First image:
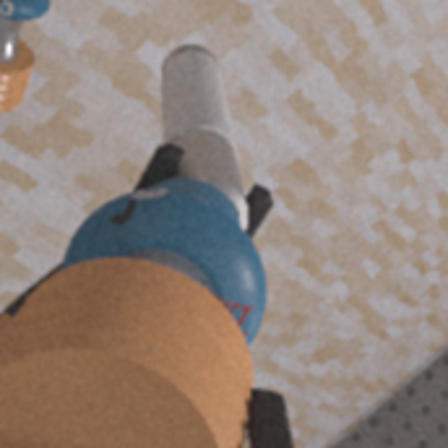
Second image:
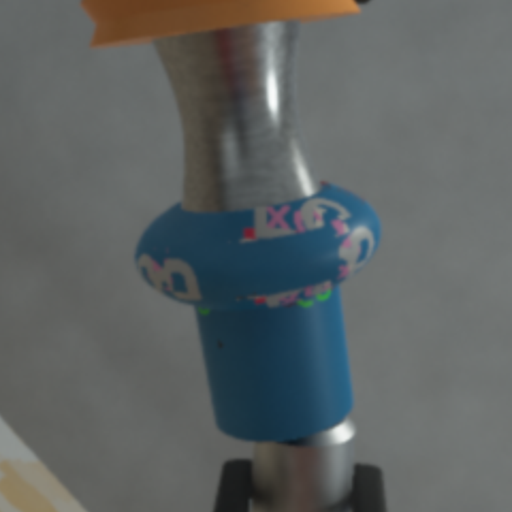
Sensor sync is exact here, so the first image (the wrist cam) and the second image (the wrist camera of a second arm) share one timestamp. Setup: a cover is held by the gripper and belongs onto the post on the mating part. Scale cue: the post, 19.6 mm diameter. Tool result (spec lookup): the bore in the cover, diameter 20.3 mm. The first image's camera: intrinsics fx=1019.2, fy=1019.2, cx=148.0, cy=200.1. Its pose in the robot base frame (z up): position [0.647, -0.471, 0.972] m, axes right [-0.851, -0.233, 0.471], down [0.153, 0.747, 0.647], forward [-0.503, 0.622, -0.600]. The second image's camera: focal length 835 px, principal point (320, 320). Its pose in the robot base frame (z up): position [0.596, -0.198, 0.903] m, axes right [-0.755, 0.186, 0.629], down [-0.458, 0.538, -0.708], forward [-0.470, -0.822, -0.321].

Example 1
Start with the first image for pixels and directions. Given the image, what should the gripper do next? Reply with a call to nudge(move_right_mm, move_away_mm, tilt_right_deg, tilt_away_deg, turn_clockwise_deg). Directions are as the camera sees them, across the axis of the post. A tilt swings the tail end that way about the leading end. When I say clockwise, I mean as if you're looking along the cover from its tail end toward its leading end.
nudge(5.1, -1.0, 10, 3, 0)
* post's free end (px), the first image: (207, 220)
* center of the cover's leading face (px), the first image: (186, 229)
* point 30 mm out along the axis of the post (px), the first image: (213, 276)
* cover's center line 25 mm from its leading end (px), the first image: (168, 273)
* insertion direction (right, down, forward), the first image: [0.01, -0.38, 0.93]
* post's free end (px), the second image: (304, 416)
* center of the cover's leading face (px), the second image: (284, 410)
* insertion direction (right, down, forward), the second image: [-0.05, 0.96, 0.27]
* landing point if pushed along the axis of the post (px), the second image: (284, 422)
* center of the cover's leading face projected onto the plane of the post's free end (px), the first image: (186, 225)
